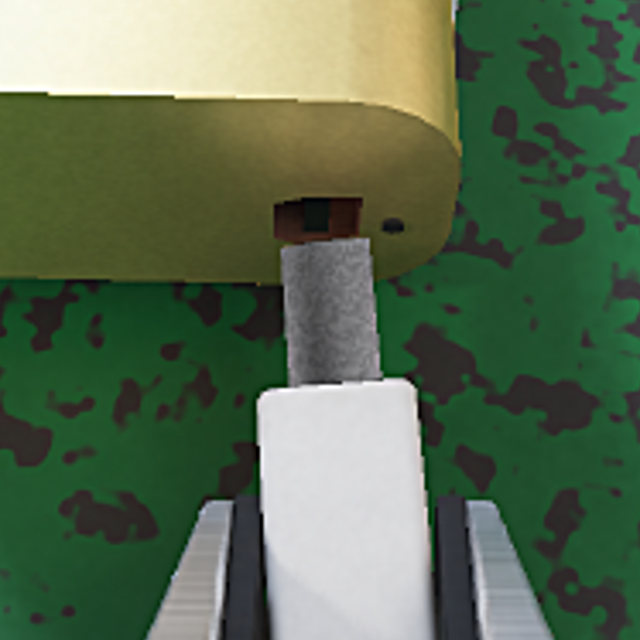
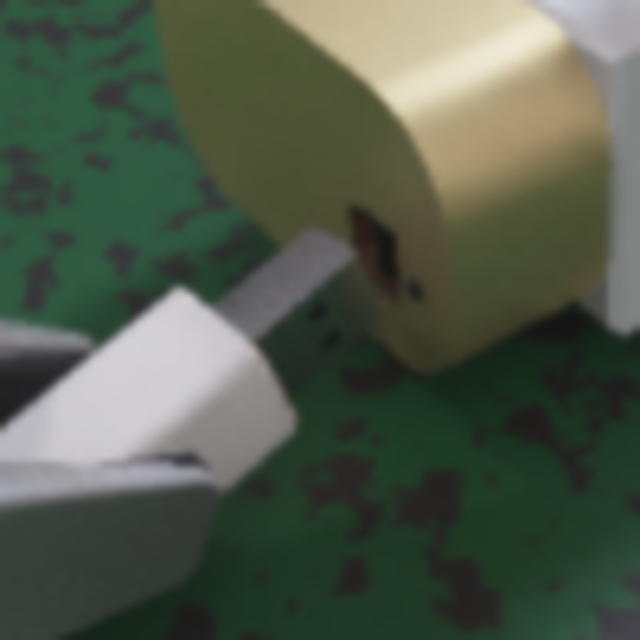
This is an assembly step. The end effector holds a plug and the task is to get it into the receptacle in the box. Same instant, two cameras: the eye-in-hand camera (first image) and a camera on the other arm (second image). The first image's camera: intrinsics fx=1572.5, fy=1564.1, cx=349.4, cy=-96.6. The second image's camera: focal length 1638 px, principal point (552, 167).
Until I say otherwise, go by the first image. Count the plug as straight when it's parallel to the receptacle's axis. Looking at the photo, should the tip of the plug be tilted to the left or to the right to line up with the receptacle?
To the right.
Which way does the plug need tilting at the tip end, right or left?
Right
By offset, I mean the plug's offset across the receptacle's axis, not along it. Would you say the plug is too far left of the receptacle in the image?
No
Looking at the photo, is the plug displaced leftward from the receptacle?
No
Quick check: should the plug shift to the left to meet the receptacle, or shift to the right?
It should shift to the left.
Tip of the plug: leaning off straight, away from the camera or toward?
Toward
